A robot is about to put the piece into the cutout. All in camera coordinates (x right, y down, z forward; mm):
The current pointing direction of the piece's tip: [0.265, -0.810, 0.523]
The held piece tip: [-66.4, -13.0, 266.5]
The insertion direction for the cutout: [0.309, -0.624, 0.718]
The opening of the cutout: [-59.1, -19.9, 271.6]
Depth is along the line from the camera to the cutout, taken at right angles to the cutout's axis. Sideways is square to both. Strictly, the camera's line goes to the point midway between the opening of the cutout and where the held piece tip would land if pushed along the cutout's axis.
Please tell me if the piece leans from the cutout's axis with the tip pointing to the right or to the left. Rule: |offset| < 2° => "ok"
Left
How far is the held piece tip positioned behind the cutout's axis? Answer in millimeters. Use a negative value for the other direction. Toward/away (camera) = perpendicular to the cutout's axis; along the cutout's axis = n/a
4.1
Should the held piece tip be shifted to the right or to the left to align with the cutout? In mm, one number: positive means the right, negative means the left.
2.3
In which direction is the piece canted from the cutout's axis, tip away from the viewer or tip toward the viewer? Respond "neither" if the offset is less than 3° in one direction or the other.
Toward
